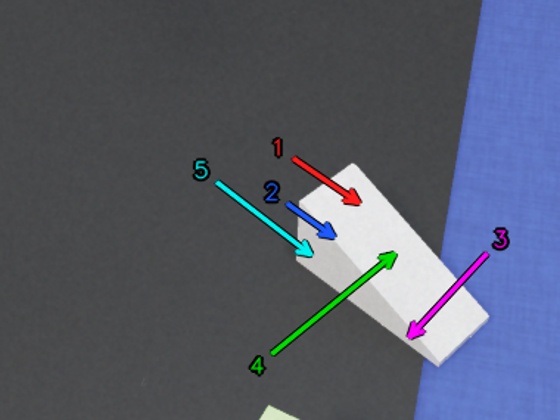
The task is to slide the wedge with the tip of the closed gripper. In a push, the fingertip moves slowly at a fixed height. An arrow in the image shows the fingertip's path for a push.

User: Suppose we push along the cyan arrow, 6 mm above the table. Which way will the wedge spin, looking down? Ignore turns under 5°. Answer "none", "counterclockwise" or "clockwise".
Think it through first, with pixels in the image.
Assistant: The push goes from [217, 182] to [310, 254].
In the image, it goes mostly right.
The center of mass is at [372, 256]. Projected to the push's height, it's at [371, 265].
The push's line passes below the center of mass.
Pushing right, below the center of mass, turns it counterclockwise.
Answer: counterclockwise
